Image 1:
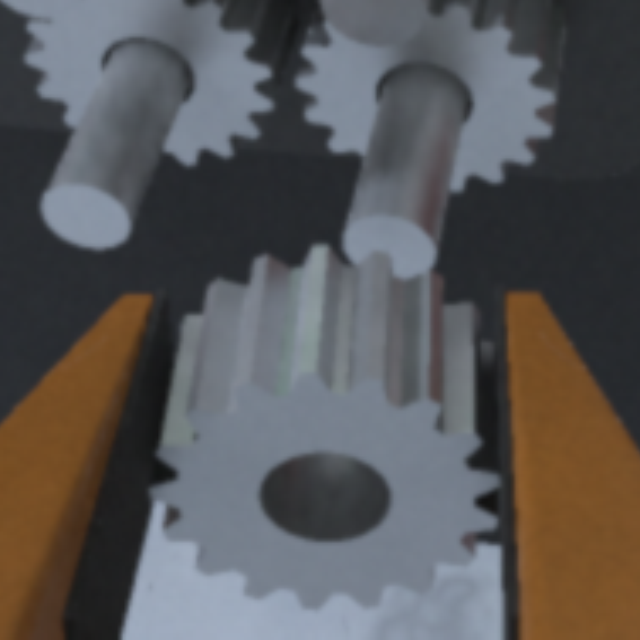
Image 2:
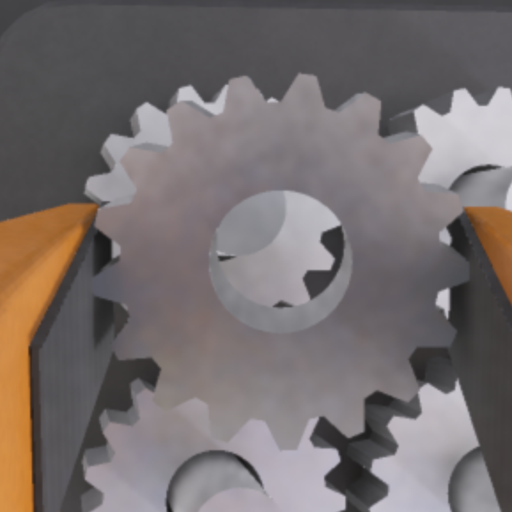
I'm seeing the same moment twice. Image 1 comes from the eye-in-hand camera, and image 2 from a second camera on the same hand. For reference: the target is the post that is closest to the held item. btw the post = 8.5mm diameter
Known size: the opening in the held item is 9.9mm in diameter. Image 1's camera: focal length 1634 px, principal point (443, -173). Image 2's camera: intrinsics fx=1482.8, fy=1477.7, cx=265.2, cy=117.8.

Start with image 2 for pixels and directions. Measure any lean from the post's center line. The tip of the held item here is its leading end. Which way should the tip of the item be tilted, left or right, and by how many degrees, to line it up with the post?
Left, 8.7 degrees
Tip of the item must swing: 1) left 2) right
1
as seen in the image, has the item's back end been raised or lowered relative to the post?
it's been lowered.
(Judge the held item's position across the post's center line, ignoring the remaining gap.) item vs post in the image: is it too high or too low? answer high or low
low
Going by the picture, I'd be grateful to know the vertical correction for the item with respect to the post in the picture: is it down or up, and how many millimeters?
Up, 3.3 mm
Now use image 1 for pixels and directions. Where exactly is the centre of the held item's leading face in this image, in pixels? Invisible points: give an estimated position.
(336, 366)
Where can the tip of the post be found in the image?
(389, 248)
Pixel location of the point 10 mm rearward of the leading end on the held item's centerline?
(327, 468)
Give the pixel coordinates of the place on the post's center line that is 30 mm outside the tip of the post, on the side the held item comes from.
(316, 558)
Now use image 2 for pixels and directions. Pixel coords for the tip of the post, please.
(238, 207)
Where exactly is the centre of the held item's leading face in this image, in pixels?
(280, 244)
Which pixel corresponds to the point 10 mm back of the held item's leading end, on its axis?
(280, 257)
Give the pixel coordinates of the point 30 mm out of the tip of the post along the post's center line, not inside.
(292, 195)
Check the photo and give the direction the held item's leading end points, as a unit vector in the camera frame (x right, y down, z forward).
[0.01, -0.01, 1.00]
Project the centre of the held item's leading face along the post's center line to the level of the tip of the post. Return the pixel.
(254, 244)
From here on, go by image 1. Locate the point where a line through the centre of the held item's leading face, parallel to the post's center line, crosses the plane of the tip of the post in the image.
(372, 221)
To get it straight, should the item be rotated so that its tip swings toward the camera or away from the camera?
Toward the camera
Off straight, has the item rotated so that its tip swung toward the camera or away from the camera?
Away from the camera
